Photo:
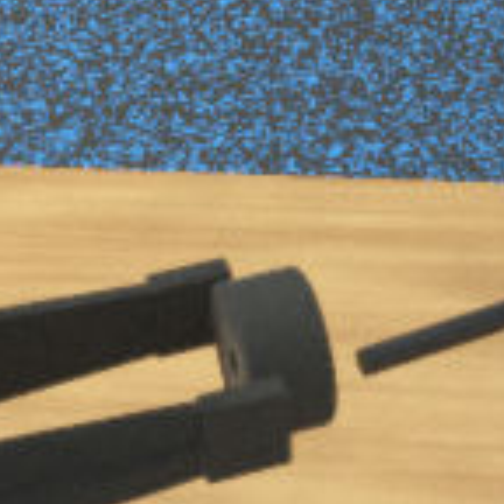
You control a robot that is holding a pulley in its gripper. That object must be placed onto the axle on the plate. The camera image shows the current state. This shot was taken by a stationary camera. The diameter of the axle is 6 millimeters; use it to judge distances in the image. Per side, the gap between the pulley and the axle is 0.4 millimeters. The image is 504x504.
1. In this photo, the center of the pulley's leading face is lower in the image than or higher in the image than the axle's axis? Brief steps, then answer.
Leading end at (312, 343), axle at (361, 363)
Gap along the axis ≈ 9.0 mm
Pushed straight on, it lands at (353, 330)
Its miss has a component of 33.5 px up in the image
Scale that way ≈ 5.07 px/mm
Offset = 33.5 / 5.07 = 6.6 mm
So: higher
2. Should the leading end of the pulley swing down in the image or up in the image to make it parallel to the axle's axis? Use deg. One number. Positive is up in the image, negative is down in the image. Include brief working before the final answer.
Leading end at (312, 343)
10 mm back along its center line: (265, 355)
If it were straight, that would be at (267, 358)
The difference has a component of 3.5 px up in the image
At about 5.13 px/mm, that's 3.5 / 5.13 = 0.7 mm
Its rear end leans asin(0.7 / 10) = 4° that way, so its leading end points down in the image
So: 4
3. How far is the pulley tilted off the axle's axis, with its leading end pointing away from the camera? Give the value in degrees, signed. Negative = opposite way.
-4
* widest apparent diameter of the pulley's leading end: 163 px
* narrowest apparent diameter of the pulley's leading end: 35 px
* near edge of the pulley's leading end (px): (330, 337)
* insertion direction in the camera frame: [0.91, -0.21, 0.36]
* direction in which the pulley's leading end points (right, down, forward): [0.94, -0.17, 0.28]
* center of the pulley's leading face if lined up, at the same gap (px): (320, 376)
